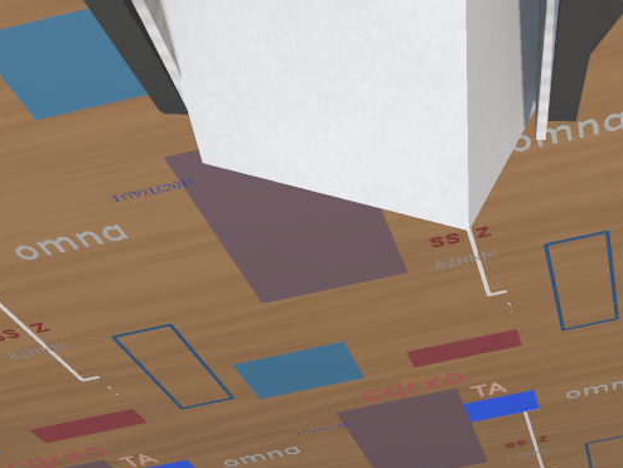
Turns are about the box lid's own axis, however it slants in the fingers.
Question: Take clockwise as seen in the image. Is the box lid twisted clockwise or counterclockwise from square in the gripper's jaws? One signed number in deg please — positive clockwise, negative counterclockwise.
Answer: 19

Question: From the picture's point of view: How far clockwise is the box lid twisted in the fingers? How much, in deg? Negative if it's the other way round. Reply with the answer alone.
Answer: 19

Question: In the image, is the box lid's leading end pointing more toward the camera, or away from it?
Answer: Away
